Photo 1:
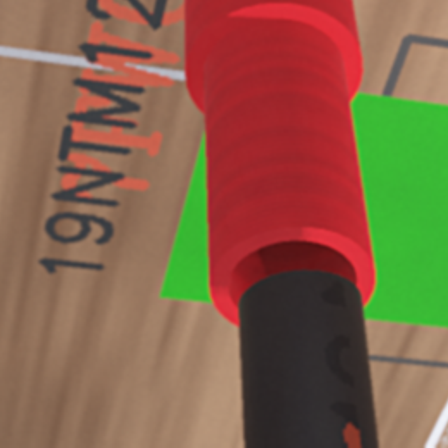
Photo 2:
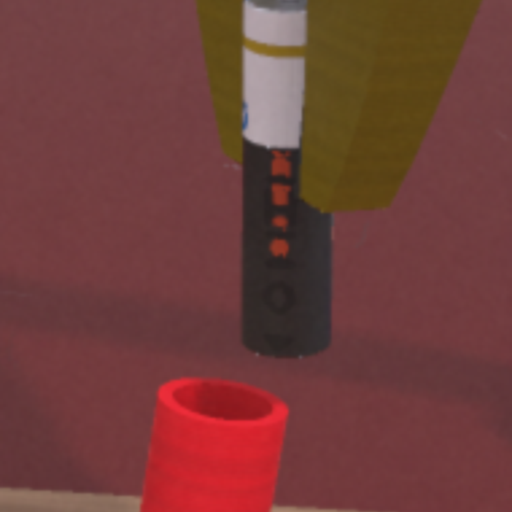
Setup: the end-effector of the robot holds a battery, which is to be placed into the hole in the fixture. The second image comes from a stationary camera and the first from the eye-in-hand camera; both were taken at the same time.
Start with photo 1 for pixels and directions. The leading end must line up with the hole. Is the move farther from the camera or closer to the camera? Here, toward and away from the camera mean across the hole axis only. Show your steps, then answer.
Photo 1: leading end at (299, 300), hole at (292, 284)
Photo 2: leading end at (285, 343), hole at (222, 401)
Let g be the gap along the axis, d the offset away from photo 1's camera, and s the offset to the right in photo 1
s ≈ 0.5 mm
In photo 1 it looks 1.3 mm out along the axis: 0.76 g + 0.65 d = 1.3
In photo 2 it looks 8.3 mm out along the axis: 0.93 g - 0.19 d - 0.3 s = 8.3
Solving: g = 7.7 mm, d = -7.0 mm
So: Farther
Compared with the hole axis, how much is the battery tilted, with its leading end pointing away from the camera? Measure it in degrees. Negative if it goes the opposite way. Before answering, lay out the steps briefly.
If it were straight, the battery would be seen about 50° from end-on
It's seen about 59° from end-on
Its tail end leans 59 - 50 = 9° farther from the camera, so its leading end points closer to the camera
So: -9
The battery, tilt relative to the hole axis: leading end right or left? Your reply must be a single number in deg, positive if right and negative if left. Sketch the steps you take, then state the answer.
Leading end at (299, 300)
10 mm back along its center line: (308, 409)
If it were straight, that would be at (309, 399)
The difference has a component of 1.5 px left
At about 12.7 px/mm, that's 1.5 / 12.7 = 0.1 mm
Its tail end leans asin(0.1 / 10) = 1° that way, so its leading end points right
So: +1
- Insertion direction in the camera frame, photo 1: [-0.06, -0.63, 0.77]
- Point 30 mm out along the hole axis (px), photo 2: (260, 169)
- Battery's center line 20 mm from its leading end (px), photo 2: (288, 189)
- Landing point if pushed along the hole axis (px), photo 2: (275, 400)
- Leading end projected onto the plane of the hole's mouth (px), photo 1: (293, 232)
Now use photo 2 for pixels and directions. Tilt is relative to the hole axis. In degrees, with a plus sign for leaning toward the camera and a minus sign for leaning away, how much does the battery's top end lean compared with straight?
+4°
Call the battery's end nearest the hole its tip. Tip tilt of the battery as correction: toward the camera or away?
As correction, the tip should be tilted 4° toward the camera.
